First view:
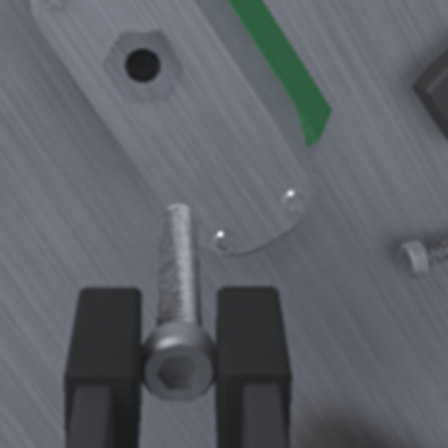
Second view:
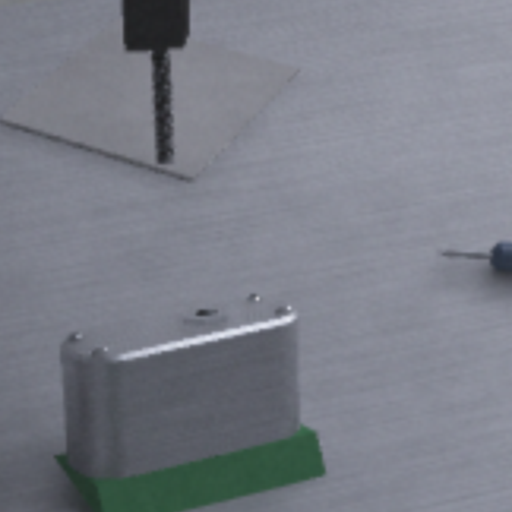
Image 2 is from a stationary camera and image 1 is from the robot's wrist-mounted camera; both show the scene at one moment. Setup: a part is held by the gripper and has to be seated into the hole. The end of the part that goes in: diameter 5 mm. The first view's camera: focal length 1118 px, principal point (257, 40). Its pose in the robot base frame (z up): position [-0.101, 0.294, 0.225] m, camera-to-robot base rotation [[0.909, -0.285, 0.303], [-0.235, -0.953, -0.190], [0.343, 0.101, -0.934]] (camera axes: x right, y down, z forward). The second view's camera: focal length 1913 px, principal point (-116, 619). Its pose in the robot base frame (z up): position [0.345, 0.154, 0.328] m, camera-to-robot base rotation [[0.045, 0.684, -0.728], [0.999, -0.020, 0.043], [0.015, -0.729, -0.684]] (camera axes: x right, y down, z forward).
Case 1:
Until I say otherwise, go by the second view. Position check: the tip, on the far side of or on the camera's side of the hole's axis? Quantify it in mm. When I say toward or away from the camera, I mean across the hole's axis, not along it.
6 mm to the camera's side
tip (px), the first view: (180, 219)
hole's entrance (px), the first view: (142, 65)
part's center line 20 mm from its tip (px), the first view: (179, 297)
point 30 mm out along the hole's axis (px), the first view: (134, 133)
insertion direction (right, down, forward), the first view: [-0.06, -0.29, 0.96]
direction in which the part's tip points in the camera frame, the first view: [-0.06, -0.29, 0.96]
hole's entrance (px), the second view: (206, 312)
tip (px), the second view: (165, 163)
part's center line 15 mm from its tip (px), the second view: (162, 101)
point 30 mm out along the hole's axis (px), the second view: (201, 196)
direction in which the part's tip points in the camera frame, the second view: [0.11, 0.90, 0.42]
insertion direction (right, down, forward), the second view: [0.11, 0.90, 0.42]
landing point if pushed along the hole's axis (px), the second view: (172, 321)
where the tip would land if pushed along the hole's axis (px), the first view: (181, 112)
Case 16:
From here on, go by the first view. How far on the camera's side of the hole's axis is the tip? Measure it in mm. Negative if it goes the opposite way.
-8
